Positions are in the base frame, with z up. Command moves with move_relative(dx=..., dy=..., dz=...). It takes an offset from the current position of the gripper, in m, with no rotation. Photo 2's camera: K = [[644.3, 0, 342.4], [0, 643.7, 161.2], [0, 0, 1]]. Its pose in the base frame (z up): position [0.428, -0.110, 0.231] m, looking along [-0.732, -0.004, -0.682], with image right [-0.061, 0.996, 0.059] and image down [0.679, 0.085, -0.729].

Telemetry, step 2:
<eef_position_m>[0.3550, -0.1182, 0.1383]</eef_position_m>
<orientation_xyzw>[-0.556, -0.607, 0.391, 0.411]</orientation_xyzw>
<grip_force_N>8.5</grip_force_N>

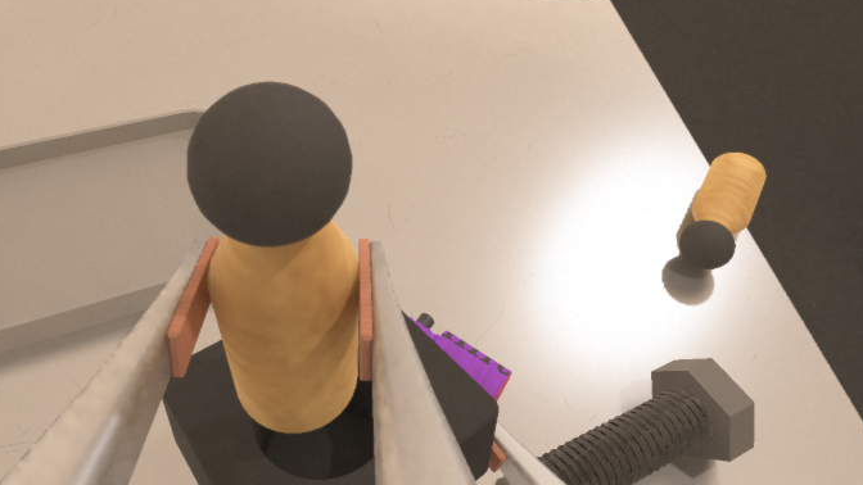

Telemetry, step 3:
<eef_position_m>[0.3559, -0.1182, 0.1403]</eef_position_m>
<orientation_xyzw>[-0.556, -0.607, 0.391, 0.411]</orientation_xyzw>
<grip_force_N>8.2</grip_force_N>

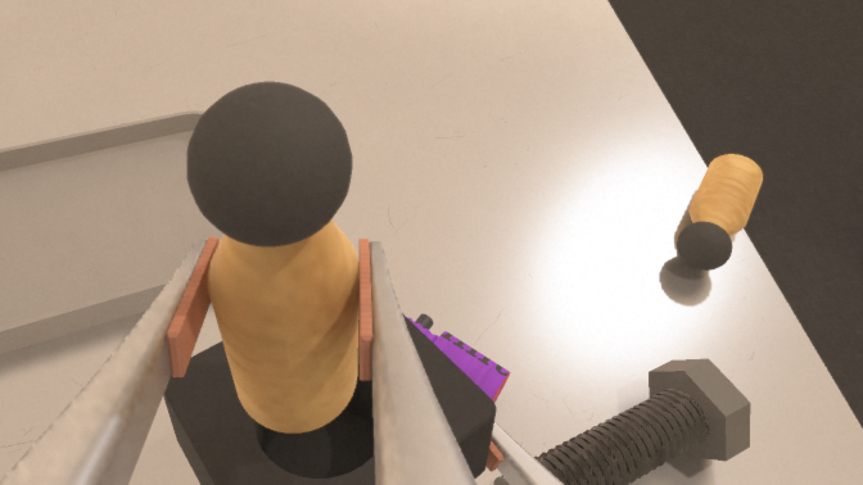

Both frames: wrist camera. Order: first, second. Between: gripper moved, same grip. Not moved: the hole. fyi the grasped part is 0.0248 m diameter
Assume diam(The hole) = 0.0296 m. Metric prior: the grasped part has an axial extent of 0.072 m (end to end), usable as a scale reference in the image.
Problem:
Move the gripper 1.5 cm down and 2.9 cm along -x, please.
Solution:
move_relative(dx=-0.0290, dy=0.0000, dz=-0.0150)
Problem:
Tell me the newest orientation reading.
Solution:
[-0.556, -0.607, 0.391, 0.411]
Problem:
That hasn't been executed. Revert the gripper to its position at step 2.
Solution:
move_relative(dx=-0.0009, dy=0.0000, dz=-0.0020)
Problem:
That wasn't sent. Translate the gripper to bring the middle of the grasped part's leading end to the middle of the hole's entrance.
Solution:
move_relative(dx=0.0013, dy=0.0058, dz=-0.0136)
